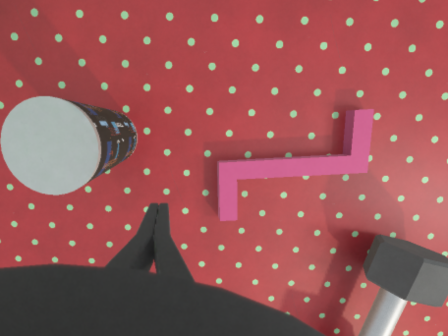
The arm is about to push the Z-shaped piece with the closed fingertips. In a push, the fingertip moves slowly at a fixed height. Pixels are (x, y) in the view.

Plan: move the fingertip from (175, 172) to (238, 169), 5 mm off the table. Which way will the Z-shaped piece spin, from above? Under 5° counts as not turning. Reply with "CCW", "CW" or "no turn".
no turn
